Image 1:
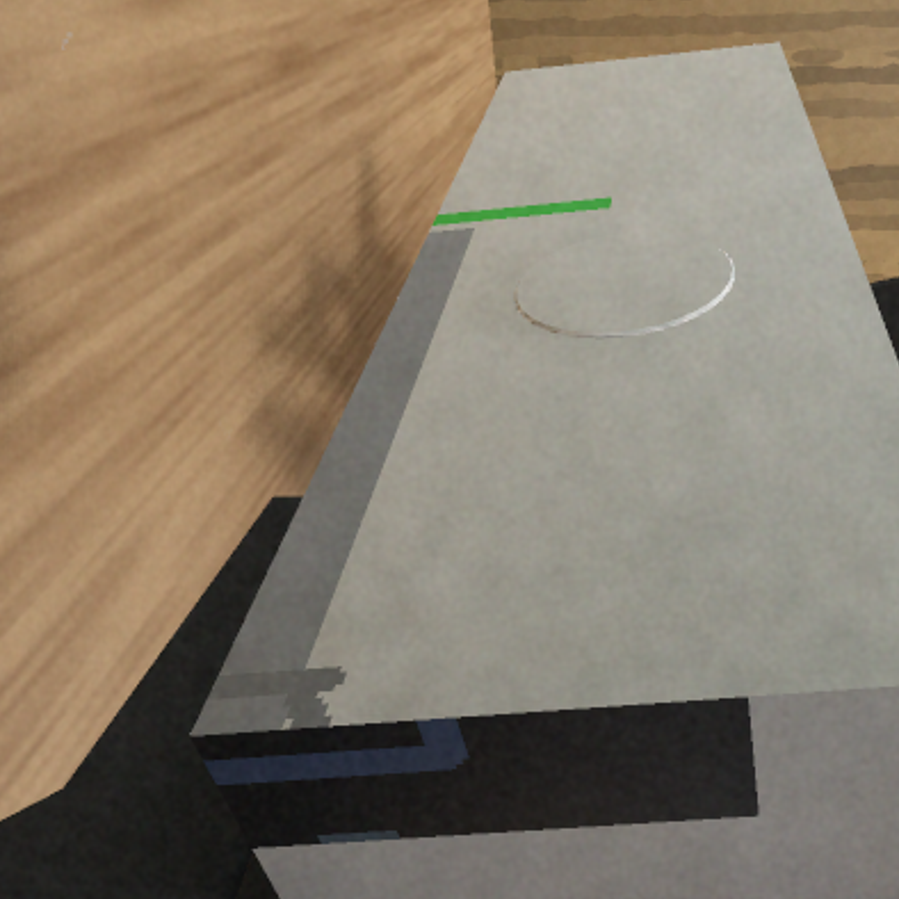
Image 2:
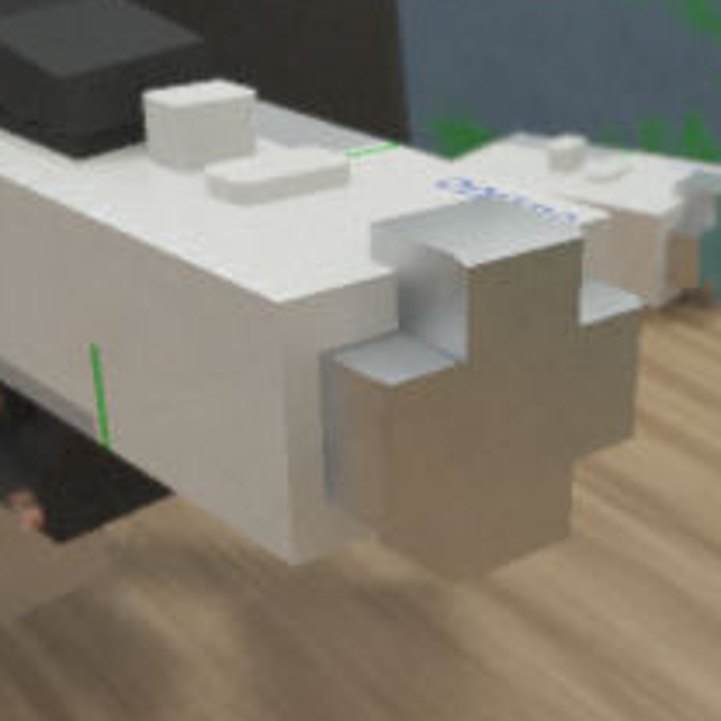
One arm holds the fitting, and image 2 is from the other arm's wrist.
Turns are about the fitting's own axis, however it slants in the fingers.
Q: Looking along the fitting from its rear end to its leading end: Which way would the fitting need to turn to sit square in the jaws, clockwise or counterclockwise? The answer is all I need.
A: clockwise
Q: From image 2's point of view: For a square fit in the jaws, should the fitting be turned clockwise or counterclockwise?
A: counterclockwise
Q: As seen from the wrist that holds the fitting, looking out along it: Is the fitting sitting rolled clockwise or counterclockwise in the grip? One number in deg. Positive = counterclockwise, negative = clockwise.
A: 6
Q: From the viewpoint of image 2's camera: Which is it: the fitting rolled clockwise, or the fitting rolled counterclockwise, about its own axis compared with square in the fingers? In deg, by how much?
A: 6° clockwise
